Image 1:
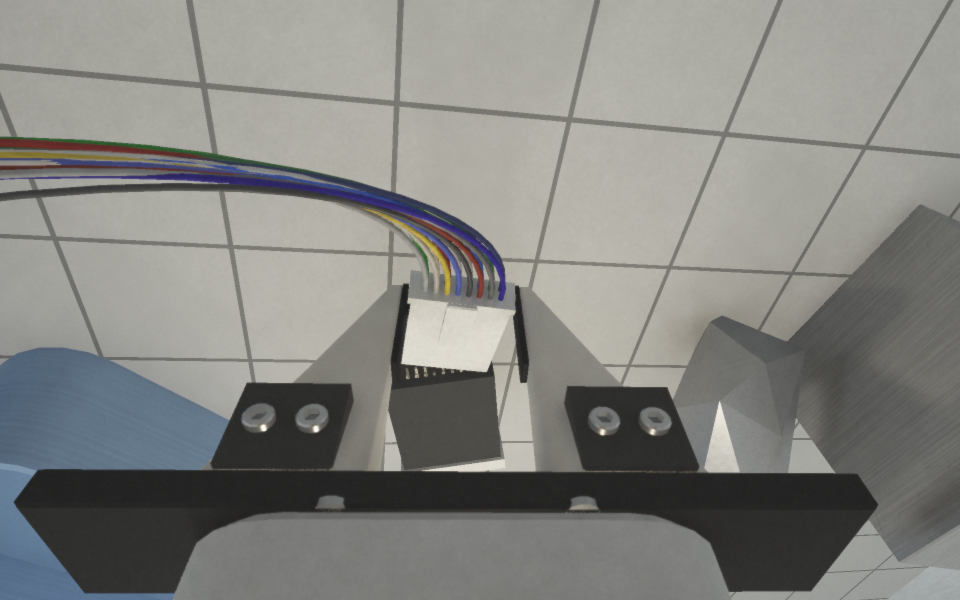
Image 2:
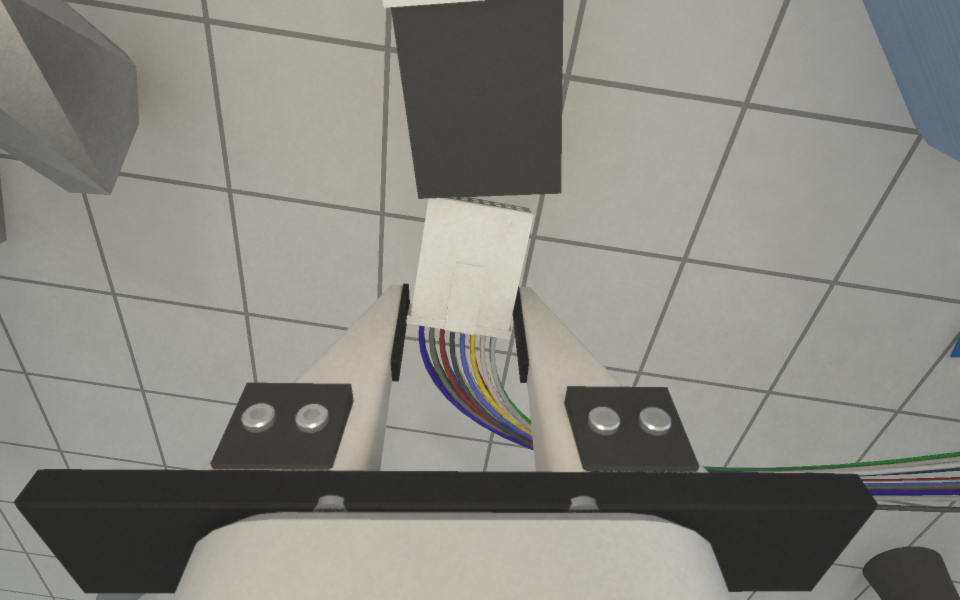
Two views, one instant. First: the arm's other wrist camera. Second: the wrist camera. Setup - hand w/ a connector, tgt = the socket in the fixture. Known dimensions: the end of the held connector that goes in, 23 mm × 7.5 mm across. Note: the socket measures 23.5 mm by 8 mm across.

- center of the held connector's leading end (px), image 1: x=444, y=356
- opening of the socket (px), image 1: x=437, y=364
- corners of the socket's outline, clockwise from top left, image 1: x=395, y=359, x=478, y=348, x=481, y=369, x=395, y=380
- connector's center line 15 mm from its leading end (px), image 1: x=453, y=326
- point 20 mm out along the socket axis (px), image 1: x=428, y=309
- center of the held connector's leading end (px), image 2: x=481, y=201
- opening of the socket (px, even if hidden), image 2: x=490, y=183
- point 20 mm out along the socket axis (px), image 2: x=495, y=262
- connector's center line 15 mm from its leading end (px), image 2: x=469, y=265
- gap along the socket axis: 4 mm
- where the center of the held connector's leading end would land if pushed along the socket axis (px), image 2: x=480, y=185
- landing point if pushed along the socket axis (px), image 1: x=446, y=366
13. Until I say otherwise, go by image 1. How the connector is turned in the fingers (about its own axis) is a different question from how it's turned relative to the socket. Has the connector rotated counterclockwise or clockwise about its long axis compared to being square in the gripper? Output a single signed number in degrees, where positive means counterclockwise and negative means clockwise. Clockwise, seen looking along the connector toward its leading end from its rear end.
-0.6
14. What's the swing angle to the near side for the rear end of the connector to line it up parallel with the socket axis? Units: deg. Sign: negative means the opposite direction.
-16.8
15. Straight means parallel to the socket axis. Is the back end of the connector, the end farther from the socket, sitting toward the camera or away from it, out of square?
Toward the camera
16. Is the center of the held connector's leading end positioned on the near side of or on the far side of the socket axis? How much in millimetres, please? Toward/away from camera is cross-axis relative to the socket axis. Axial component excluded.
near side, 1 mm
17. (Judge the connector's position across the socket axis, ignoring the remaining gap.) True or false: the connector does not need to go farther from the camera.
False
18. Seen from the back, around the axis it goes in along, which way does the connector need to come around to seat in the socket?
Counterclockwise
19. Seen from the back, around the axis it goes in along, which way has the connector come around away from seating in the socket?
Clockwise
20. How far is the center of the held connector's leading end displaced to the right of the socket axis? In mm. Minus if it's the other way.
2
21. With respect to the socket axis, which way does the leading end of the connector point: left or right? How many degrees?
left, 12.4°
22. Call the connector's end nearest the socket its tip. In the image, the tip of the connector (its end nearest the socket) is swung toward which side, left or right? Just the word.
left
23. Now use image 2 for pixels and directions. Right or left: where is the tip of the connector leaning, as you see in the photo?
right
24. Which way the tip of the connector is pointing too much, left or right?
It points too much to the right.
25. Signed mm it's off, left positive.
2 mm
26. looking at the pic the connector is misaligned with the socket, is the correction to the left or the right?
to the right
